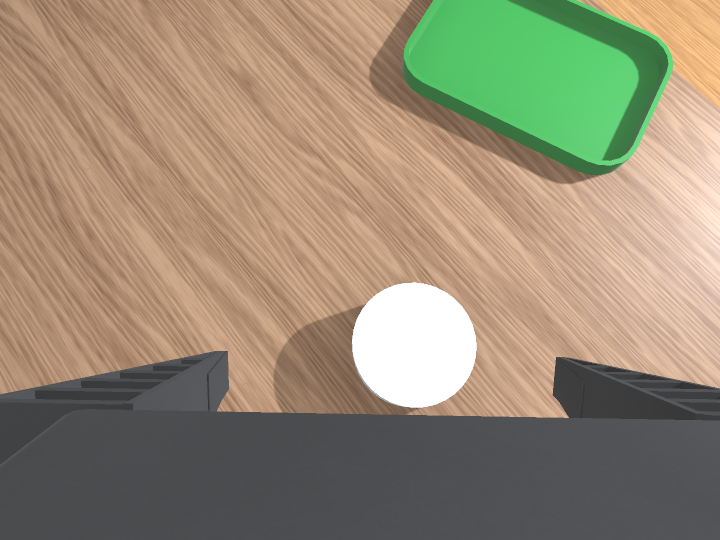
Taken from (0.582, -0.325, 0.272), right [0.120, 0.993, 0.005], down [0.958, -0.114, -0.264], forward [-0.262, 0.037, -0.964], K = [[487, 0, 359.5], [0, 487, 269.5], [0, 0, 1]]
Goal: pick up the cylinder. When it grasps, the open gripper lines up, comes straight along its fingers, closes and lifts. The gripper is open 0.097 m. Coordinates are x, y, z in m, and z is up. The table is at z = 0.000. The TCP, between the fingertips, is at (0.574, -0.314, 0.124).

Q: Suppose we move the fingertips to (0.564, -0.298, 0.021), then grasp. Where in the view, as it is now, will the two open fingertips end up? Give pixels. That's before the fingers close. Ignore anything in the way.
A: (310, 359) and (501, 363)

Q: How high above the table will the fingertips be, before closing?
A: 0.021 m

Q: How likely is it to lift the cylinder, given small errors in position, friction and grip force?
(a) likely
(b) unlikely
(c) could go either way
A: c

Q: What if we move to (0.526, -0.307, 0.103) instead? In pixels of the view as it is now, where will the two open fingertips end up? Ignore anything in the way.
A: (254, 238) and (520, 242)

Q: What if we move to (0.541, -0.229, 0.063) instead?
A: (452, 281) and (671, 285)
